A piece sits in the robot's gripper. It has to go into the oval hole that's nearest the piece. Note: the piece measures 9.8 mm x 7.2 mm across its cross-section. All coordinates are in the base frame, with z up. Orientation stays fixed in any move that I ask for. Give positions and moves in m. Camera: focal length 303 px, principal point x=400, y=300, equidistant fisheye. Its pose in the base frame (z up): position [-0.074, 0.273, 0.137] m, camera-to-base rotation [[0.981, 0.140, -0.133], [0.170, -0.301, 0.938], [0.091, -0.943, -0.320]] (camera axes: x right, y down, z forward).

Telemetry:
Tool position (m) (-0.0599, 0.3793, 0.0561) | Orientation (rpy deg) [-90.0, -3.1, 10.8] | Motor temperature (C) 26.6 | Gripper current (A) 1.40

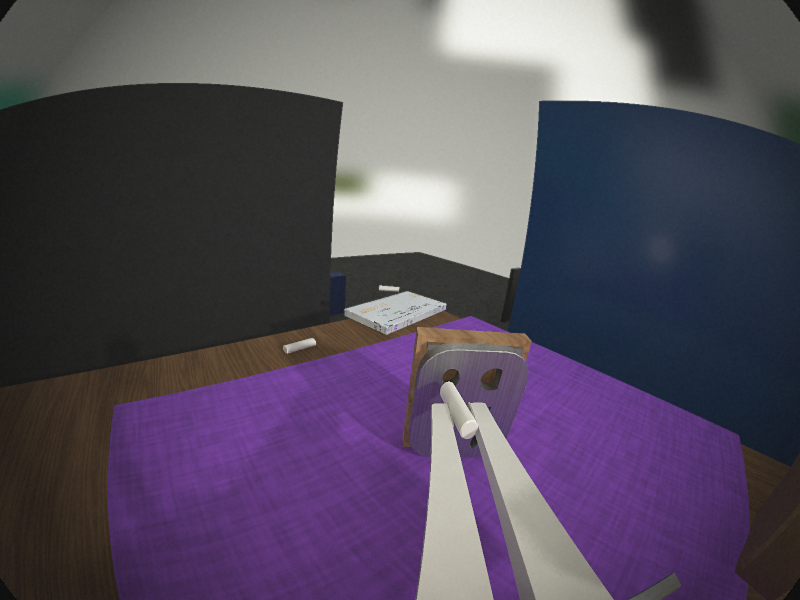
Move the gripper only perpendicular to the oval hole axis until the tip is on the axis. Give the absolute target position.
(-0.0578, 0.3797, 0.0591)
